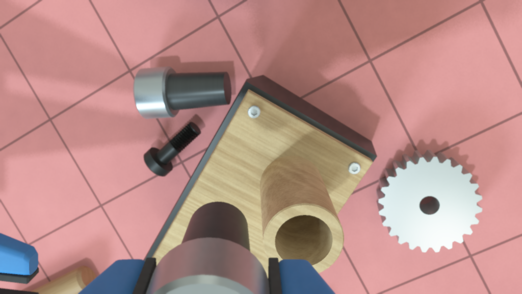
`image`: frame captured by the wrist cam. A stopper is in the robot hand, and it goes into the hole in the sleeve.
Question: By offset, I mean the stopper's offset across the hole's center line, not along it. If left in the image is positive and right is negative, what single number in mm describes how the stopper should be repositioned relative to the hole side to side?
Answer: -23.3 mm
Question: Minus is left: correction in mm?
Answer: 23.3 mm
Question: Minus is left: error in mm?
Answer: -23.3 mm
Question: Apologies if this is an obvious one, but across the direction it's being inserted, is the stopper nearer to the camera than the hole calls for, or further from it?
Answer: nearer
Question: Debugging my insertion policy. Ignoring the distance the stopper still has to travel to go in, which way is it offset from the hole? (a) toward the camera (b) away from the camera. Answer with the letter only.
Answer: a
